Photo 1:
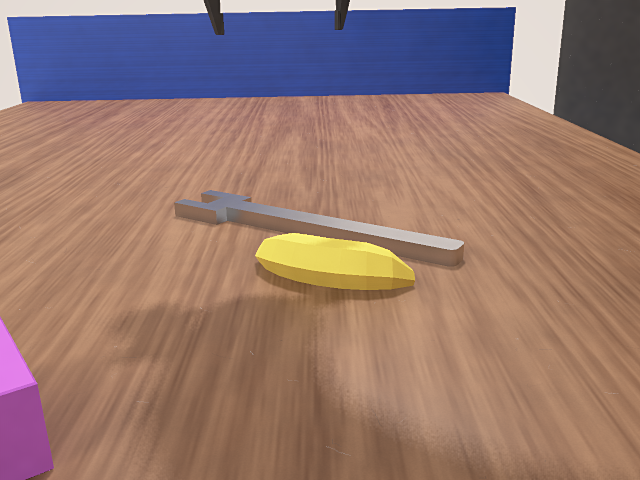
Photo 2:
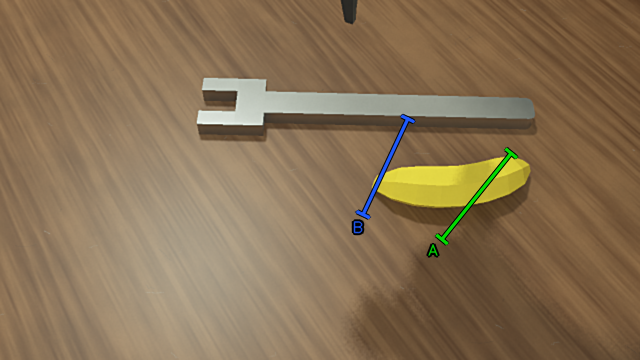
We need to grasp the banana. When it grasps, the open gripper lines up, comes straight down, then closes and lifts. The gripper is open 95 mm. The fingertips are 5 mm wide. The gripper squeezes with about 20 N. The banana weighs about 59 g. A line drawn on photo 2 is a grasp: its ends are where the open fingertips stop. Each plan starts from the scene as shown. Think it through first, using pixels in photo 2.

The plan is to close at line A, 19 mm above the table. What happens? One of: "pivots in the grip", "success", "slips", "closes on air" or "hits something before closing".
Open fingertips: (441, 239) and (511, 153)
Way in: clear.
The fingers overlap it by 10 mm from their tips.
They meet a corner or a slope.
That's too steep for friction to hold.
Answer: slips

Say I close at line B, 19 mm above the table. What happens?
Open fingertips: (363, 214) and (407, 118)
Way in: clear.
Between the pads: nothing. They close 3 mm short of it.
Answer: The fingers miss it, and close on air.
